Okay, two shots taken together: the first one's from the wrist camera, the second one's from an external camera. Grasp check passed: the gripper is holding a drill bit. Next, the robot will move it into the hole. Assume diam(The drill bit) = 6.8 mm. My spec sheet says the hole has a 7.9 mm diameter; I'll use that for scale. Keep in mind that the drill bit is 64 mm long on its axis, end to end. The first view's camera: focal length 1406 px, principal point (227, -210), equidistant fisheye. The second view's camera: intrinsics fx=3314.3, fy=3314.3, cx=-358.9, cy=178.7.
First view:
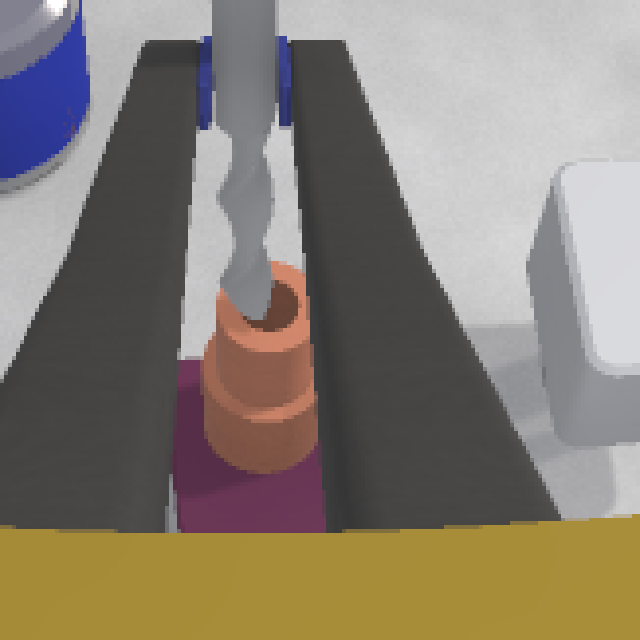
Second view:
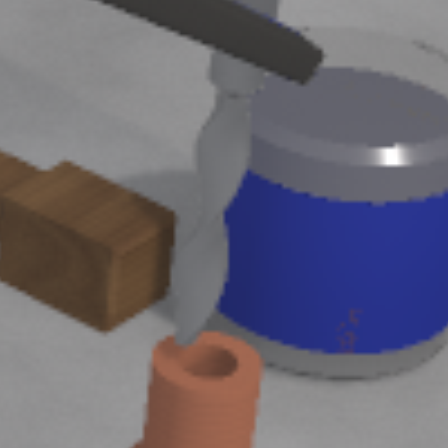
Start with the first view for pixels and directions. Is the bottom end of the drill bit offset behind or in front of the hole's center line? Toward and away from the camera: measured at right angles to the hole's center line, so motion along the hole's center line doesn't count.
In front
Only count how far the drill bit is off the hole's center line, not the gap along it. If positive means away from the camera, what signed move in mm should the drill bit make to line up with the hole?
+1.2 mm
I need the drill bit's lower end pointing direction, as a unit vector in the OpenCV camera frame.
[0.01, 0.83, 0.56]
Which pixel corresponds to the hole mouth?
(269, 305)
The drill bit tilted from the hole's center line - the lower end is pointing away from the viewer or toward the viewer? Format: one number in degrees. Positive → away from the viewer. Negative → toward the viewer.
-5
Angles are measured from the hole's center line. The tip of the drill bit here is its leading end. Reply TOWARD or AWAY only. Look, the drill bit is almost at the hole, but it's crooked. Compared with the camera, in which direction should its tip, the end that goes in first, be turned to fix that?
AWAY
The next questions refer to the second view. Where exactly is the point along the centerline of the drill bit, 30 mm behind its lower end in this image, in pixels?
(227, 124)
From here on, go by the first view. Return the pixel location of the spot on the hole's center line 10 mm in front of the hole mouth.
(271, 266)
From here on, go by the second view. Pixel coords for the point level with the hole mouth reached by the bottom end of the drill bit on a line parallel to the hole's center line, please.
(185, 350)
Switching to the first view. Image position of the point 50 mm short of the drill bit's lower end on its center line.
(244, 24)
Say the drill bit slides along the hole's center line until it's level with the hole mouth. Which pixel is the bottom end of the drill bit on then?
(245, 312)
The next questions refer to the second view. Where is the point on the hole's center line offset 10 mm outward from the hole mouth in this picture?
(215, 295)
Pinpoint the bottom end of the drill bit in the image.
(187, 334)
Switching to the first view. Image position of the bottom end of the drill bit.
(245, 302)
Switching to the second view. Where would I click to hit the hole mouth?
(207, 361)
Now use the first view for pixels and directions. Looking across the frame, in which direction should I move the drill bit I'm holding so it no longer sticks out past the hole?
To the right.
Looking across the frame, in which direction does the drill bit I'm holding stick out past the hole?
To the left.
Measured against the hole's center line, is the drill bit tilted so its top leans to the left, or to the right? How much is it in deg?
Left, 1°
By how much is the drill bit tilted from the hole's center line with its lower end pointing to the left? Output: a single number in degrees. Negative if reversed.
-1
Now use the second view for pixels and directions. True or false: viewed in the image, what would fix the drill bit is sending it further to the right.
True
